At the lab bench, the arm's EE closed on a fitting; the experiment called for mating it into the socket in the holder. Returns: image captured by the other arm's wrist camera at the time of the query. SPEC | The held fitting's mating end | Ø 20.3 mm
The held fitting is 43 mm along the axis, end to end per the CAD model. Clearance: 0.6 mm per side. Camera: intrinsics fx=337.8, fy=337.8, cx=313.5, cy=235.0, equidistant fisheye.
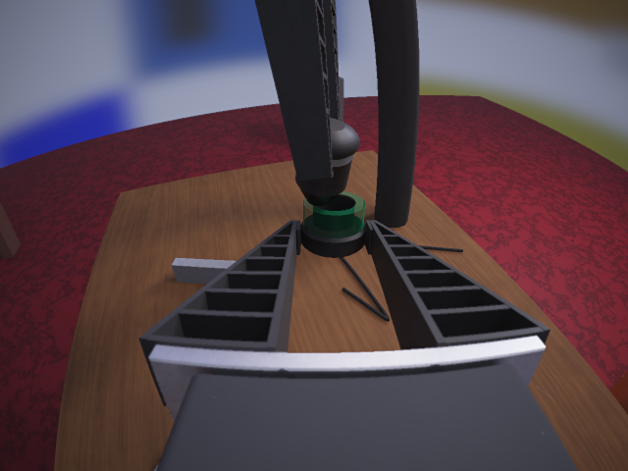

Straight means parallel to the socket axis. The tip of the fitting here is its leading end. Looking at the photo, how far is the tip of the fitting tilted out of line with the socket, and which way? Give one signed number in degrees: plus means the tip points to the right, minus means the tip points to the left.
-8°
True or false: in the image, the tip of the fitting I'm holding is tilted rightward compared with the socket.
False
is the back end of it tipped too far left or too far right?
right
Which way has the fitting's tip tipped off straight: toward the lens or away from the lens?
Away from the lens, by 16°.
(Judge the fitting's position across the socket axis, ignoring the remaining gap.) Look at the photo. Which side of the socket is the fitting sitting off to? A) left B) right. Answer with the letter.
A
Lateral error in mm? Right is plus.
-8 mm
